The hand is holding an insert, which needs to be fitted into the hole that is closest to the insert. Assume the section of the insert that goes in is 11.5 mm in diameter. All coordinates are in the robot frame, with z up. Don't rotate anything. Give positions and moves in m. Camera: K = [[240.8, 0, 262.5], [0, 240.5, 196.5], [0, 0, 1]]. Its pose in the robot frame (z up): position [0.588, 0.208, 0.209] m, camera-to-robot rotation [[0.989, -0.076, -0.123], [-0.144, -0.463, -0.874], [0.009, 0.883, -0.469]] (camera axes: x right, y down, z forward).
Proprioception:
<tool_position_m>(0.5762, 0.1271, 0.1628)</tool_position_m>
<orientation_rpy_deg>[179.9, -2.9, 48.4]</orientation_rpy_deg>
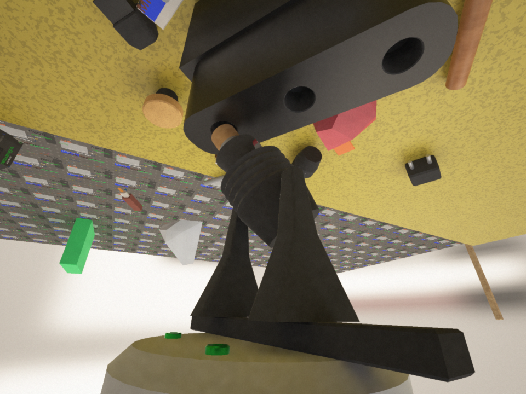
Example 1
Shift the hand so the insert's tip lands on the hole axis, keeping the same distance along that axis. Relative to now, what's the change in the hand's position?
(0.0002, -0.0017, 0.0000)
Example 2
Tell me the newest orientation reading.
[179.9, -2.9, 48.4]
